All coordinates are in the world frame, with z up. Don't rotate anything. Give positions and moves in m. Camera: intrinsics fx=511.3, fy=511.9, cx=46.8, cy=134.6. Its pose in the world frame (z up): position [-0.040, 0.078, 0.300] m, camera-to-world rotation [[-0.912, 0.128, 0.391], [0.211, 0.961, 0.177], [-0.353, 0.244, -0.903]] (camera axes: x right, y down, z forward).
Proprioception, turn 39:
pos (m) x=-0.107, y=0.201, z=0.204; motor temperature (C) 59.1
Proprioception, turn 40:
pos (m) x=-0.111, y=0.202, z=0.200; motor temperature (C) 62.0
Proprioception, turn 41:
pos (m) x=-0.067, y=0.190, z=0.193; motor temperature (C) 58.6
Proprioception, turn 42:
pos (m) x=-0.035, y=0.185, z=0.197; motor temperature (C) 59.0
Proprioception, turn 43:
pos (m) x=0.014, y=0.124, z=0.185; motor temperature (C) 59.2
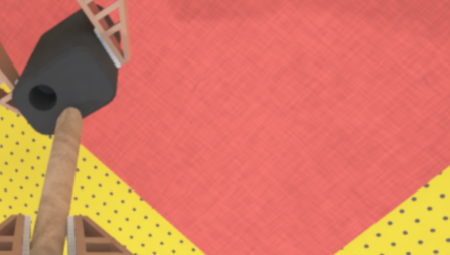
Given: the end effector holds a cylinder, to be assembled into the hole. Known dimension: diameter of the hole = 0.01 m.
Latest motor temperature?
59.2 C
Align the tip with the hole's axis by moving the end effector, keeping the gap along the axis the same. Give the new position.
x=0.023, y=0.118, z=0.188
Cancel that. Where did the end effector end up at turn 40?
x=-0.111, y=0.202, z=0.200
